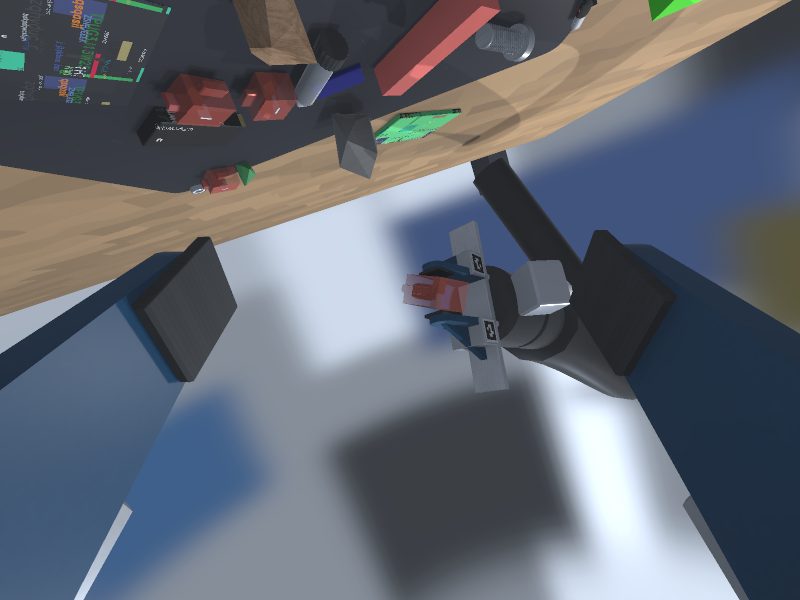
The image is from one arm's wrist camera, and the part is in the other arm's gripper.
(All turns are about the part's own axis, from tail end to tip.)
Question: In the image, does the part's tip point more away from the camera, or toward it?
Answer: toward
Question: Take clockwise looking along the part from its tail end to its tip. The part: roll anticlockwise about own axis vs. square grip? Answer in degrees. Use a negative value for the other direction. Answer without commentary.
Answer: 23.0
